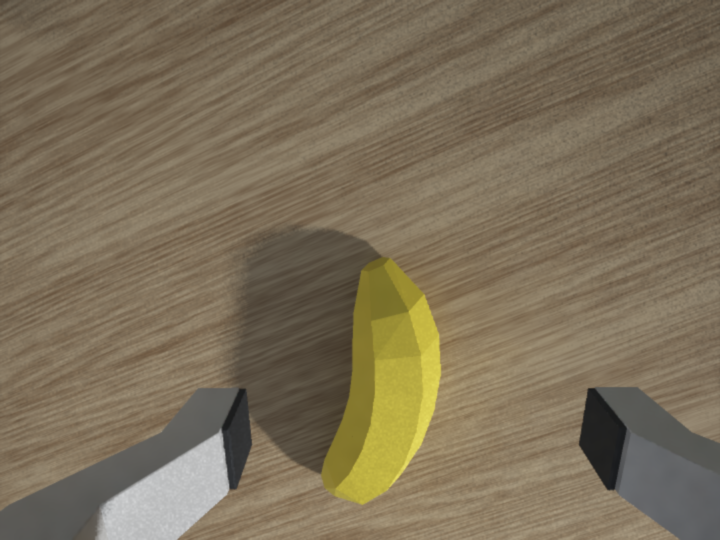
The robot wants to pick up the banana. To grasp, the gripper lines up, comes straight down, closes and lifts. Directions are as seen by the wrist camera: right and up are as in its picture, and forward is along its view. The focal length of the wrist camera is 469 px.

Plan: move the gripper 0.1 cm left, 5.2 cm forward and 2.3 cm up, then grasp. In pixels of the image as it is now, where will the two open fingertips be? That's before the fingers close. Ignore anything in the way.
[283, 301] and [505, 300]

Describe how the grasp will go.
The fingers miss it, and close on air.
